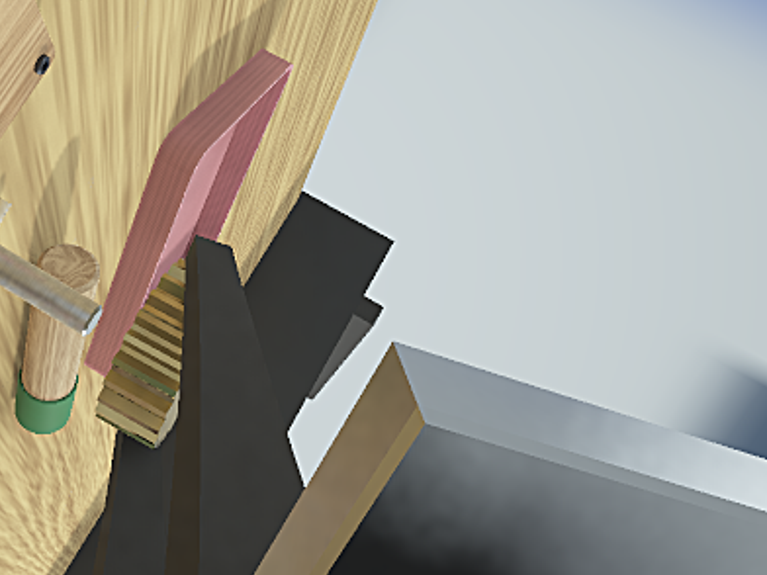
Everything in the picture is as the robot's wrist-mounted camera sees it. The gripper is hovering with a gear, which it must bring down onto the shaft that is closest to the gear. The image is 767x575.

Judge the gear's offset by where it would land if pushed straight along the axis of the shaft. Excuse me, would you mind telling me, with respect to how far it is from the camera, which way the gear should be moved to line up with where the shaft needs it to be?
Nearer the camera
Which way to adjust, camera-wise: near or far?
Near.
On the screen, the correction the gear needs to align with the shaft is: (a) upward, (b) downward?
(b) downward
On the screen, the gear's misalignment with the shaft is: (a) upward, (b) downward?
(a) upward
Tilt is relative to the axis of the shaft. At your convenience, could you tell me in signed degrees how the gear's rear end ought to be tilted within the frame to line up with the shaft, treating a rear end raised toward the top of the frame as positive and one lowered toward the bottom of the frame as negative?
-2°
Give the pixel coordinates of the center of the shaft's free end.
x=94, y=322
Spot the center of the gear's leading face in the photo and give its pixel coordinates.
x=141, y=337
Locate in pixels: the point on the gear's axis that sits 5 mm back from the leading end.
x=165, y=350
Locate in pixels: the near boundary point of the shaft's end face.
x=91, y=320
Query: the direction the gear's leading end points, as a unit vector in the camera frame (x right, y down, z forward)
[-0.87, -0.46, 0.17]
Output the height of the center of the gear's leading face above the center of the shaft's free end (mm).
7.9 mm
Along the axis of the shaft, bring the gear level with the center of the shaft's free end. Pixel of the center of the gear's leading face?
x=103, y=314
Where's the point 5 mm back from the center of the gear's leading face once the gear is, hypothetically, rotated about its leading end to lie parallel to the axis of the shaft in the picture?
x=165, y=351
